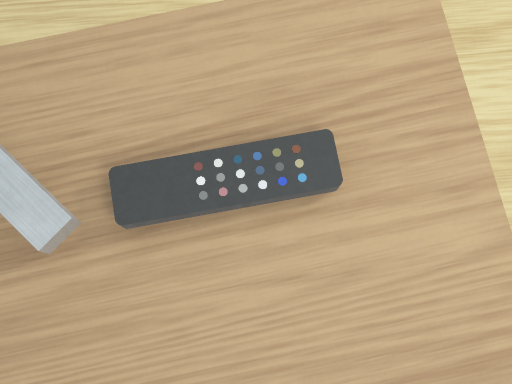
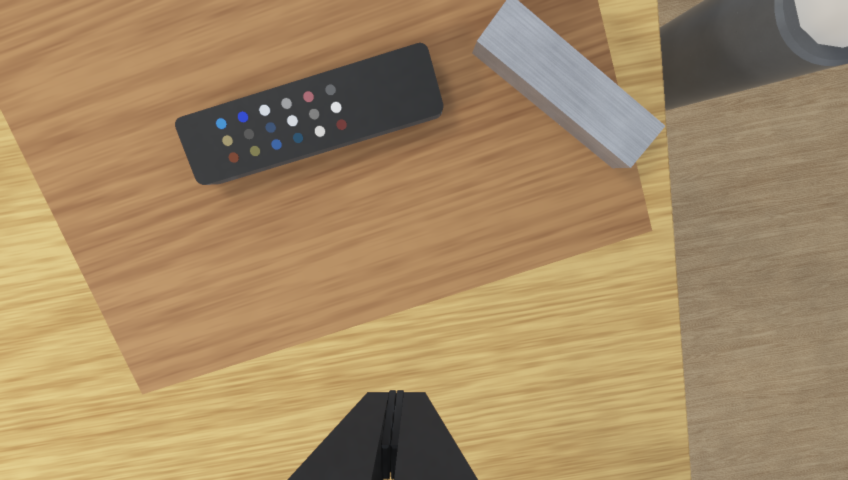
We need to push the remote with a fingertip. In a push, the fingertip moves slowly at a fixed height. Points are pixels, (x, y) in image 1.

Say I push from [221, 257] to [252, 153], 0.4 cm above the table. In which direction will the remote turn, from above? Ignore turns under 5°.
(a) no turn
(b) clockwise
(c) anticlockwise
c
